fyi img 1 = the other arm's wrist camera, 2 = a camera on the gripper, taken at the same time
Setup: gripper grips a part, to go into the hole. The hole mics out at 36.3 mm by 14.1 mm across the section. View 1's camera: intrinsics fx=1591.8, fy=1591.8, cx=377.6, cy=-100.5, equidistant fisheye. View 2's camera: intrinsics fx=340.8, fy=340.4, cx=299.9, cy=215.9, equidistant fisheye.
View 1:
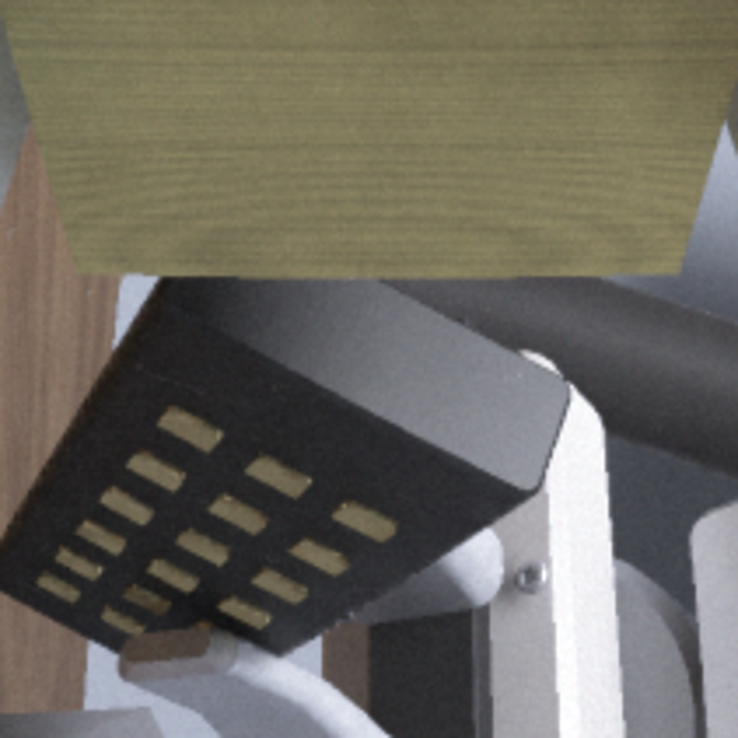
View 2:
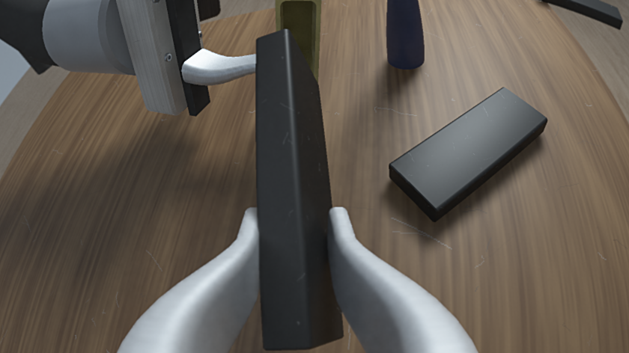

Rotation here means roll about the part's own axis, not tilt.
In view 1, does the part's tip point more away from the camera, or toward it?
toward
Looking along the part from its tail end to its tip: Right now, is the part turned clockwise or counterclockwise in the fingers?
counterclockwise
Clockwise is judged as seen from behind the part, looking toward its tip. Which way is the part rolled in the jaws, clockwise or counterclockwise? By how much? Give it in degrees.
counterclockwise, 20°
